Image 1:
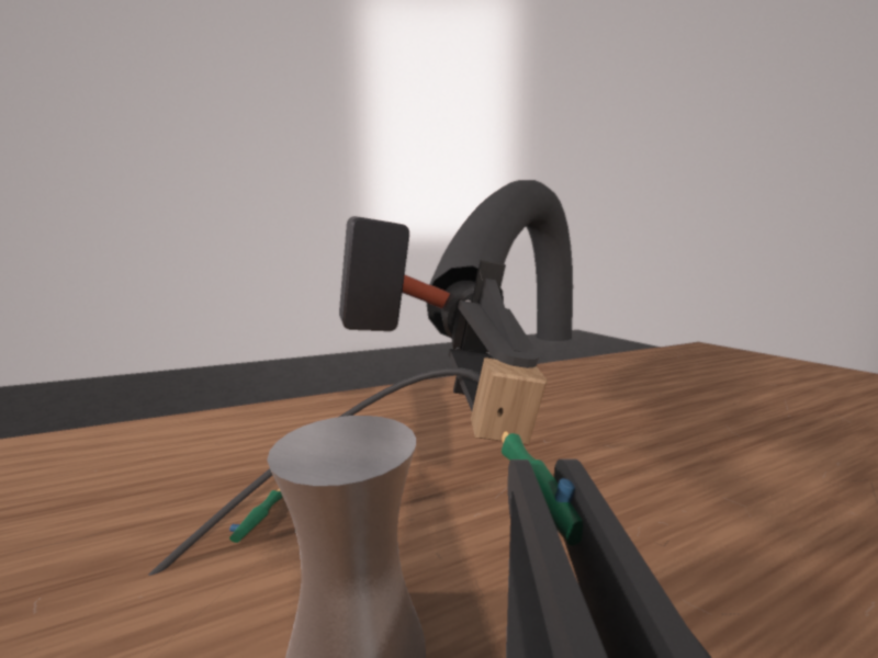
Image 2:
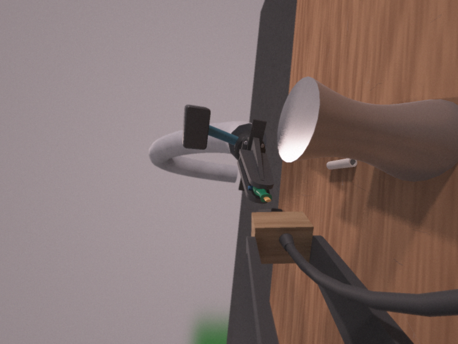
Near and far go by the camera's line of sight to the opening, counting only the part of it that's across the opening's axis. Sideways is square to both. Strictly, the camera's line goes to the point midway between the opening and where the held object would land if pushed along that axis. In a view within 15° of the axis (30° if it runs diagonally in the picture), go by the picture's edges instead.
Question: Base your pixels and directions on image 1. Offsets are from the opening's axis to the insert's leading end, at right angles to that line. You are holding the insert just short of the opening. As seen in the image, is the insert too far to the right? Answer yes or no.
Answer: No
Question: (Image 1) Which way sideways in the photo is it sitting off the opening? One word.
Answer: left
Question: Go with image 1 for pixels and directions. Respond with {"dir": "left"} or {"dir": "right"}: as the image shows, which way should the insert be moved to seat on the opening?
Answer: {"dir": "right"}
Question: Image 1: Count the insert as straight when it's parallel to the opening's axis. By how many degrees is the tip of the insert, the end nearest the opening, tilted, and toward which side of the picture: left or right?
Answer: 9.5° to the left
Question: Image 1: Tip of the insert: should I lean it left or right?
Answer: Right.
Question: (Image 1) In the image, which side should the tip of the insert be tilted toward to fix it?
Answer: Right
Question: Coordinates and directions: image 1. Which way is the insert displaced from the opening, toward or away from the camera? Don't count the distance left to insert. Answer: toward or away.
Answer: toward
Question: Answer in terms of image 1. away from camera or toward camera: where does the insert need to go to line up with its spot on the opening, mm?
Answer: away from camera, 3.3 mm
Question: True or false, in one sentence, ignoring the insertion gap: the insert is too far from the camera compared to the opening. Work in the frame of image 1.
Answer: False, it is not too far from the camera.
